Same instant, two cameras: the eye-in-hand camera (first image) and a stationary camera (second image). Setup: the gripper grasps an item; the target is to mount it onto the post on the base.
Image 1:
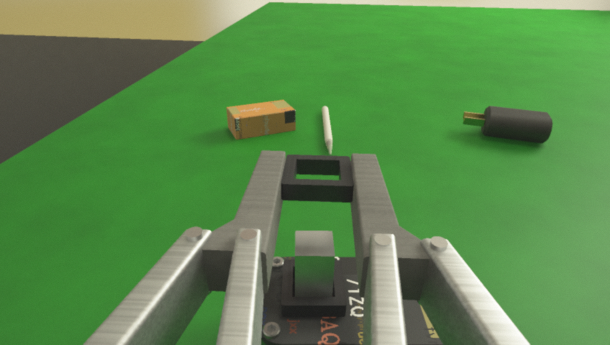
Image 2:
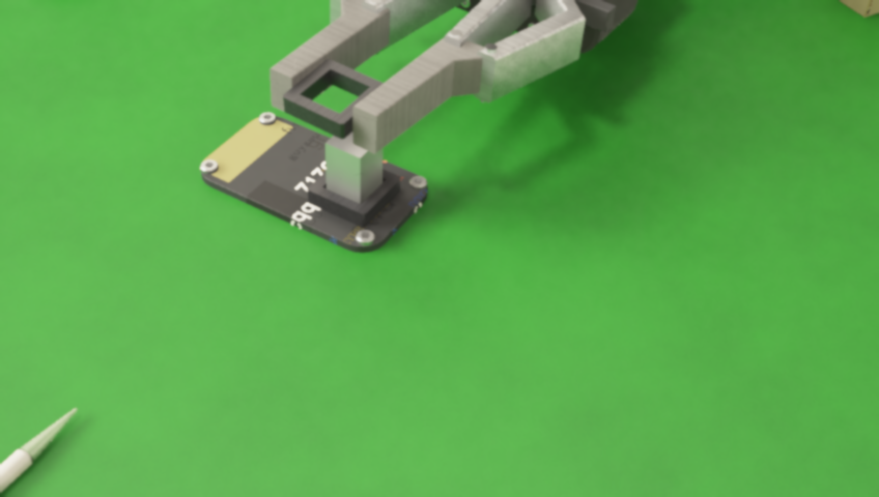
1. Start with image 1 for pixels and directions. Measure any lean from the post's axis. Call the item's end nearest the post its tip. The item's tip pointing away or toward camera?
toward
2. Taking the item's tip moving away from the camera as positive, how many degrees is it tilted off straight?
-3°
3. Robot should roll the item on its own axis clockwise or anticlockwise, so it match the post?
anticlockwise
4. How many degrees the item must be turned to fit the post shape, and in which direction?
3° counterclockwise
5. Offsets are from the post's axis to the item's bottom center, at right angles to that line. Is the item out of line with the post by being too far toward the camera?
No
